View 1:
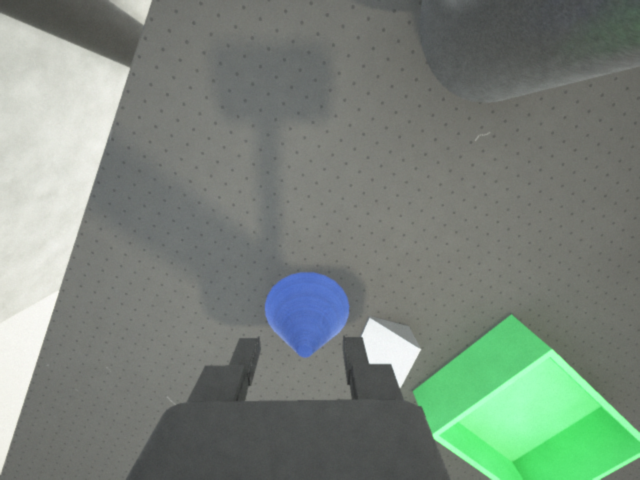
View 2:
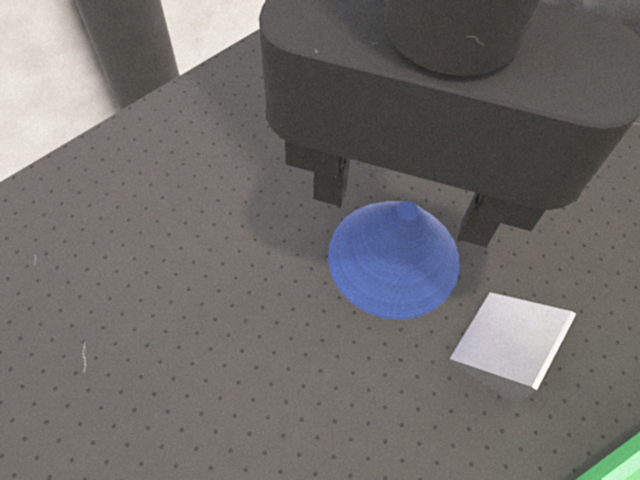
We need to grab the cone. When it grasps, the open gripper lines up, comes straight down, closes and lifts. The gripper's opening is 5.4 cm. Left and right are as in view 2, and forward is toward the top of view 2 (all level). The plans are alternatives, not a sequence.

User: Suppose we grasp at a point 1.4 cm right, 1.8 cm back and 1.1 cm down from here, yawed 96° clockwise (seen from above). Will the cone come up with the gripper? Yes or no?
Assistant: No

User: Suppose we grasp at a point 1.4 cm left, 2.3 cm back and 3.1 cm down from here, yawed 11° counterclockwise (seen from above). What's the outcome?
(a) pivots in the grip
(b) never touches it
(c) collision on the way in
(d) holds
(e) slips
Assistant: c

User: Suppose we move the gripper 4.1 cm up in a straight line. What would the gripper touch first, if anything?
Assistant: Nothing

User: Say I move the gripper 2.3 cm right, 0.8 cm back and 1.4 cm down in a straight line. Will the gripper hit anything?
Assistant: Yes.

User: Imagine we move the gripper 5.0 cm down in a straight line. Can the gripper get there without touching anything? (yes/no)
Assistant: no
